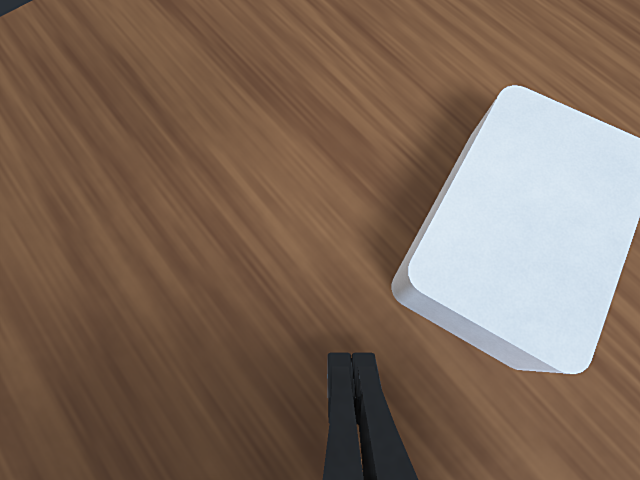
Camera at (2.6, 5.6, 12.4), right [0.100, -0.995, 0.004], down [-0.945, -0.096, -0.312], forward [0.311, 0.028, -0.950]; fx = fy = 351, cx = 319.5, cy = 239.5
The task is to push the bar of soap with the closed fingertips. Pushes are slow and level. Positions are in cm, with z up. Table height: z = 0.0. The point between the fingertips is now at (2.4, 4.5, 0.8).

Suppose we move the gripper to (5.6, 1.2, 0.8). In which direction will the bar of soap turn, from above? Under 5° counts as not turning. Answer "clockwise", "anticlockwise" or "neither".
neither

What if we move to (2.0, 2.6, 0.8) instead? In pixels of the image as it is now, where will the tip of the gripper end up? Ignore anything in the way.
(413, 385)

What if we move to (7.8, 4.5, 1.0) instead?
(362, 204)

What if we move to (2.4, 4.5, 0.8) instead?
(350, 365)
